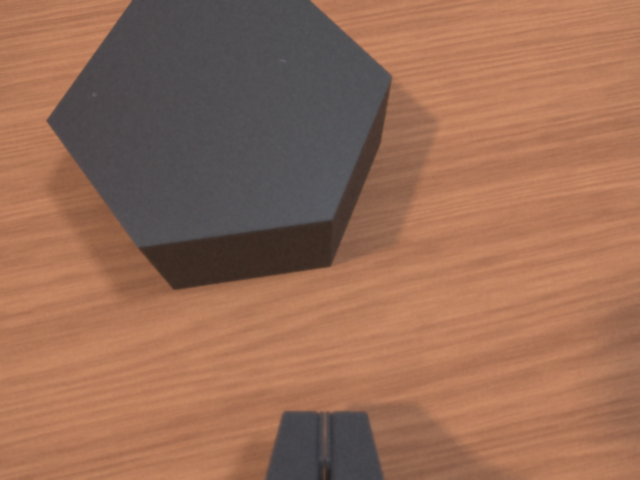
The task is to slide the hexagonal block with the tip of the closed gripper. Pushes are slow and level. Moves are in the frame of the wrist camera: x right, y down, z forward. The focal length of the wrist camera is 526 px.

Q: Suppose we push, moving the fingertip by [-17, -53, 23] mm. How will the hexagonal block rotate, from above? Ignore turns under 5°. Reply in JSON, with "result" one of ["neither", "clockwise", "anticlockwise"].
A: {"result": "neither"}
